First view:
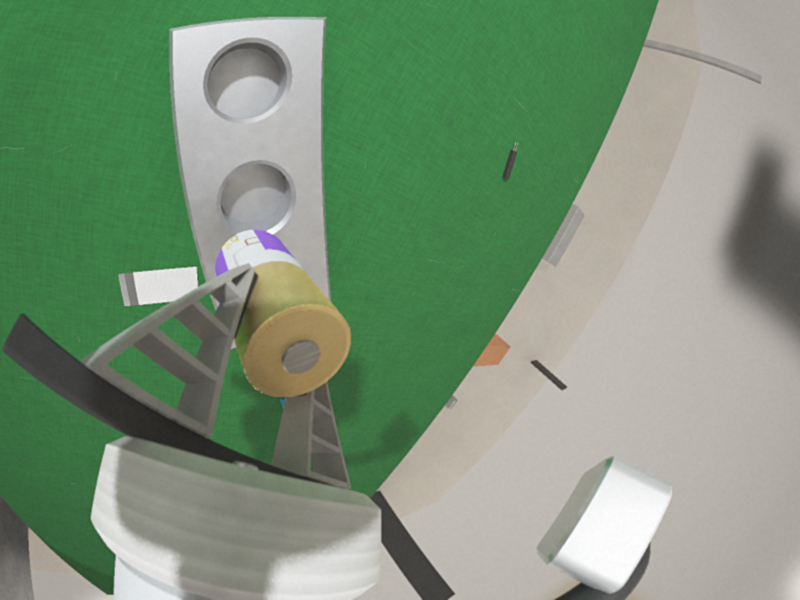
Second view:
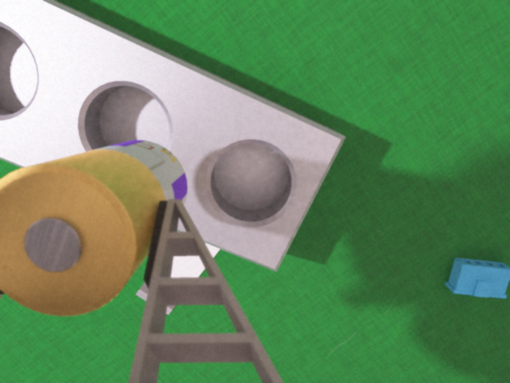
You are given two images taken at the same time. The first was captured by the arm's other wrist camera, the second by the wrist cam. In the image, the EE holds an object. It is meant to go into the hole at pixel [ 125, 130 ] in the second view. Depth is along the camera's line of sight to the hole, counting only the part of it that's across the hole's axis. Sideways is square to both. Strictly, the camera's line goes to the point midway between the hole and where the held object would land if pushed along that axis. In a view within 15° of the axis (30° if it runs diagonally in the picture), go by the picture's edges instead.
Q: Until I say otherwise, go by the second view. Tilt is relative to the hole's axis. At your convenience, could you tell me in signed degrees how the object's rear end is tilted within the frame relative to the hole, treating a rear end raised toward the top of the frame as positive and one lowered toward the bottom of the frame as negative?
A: +3.5°
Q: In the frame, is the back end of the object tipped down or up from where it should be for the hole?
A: up
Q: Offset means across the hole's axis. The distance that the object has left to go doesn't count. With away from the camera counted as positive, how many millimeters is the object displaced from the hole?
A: -3.1 mm
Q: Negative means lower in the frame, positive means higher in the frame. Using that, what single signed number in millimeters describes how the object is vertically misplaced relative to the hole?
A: -21.1 mm
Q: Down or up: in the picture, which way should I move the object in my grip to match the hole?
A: up
